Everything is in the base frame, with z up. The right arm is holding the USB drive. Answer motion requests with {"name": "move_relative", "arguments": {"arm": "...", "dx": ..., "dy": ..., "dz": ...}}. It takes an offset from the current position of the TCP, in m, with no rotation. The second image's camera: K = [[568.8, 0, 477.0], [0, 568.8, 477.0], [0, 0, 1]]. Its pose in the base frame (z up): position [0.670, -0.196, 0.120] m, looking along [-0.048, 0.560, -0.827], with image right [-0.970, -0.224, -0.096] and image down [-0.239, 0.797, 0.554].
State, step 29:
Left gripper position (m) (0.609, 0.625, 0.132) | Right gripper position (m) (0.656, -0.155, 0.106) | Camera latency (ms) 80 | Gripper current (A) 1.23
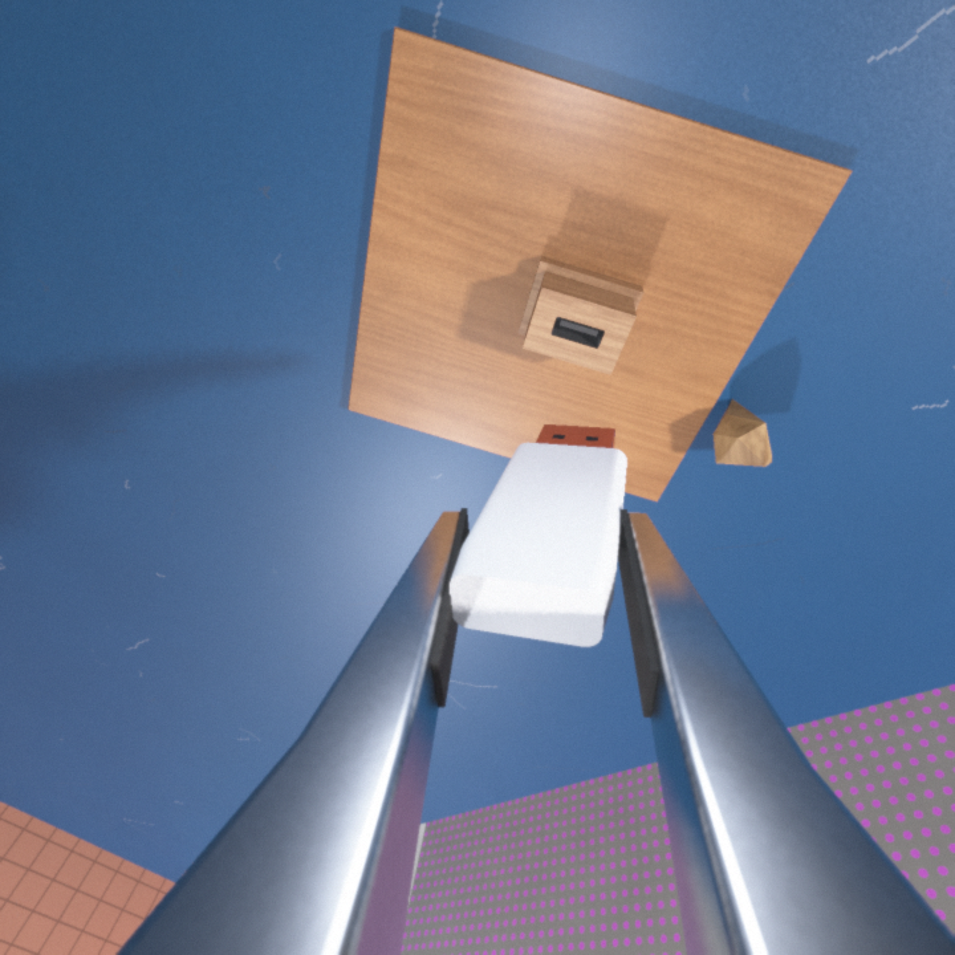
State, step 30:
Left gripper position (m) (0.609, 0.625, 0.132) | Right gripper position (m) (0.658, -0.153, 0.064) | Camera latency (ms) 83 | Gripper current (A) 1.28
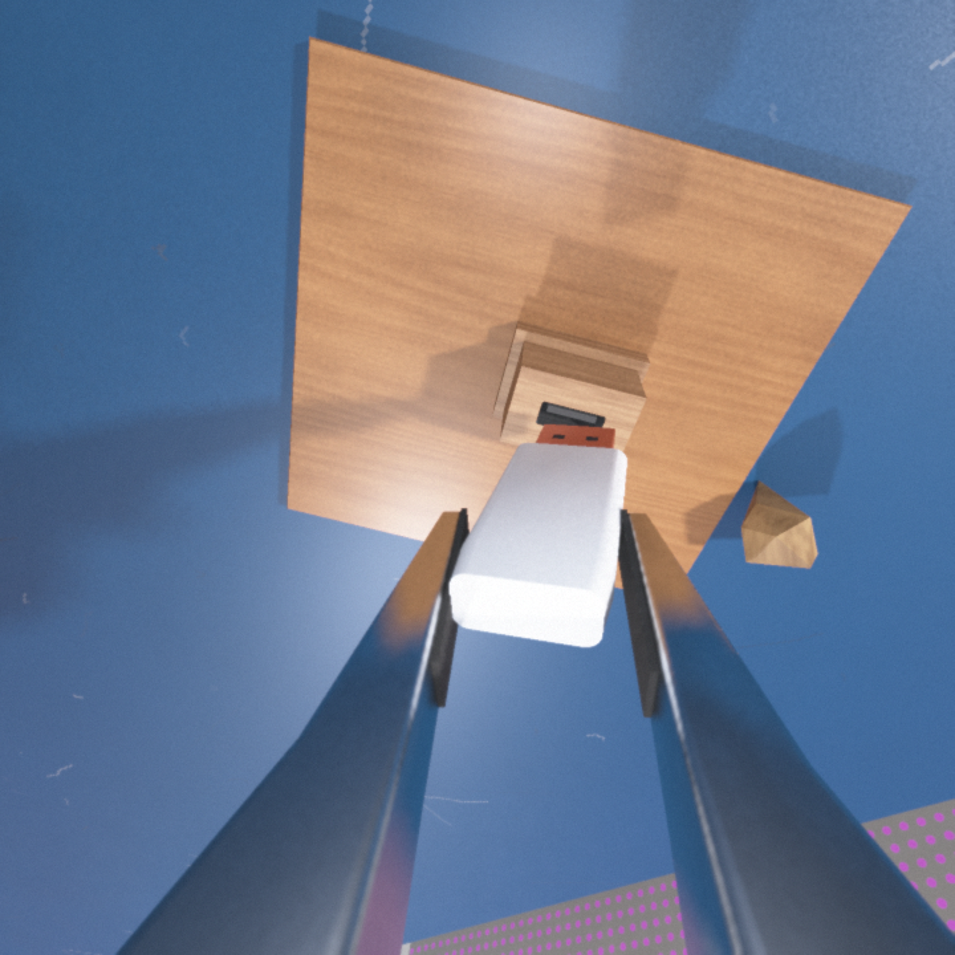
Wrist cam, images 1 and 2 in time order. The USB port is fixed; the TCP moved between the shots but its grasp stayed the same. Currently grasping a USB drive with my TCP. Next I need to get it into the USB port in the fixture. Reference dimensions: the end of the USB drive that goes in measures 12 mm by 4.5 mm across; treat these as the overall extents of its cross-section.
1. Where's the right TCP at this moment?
(0.658, -0.153, 0.064)

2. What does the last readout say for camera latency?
83 ms

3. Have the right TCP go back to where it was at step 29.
{"name": "move_relative", "arguments": {"arm": "right", "dx": -0.002, "dy": -0.002, "dz": 0.042}}

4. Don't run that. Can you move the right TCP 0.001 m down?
{"name": "move_relative", "arguments": {"arm": "right", "dx": 0.000, "dy": 0.000, "dz": -0.001}}
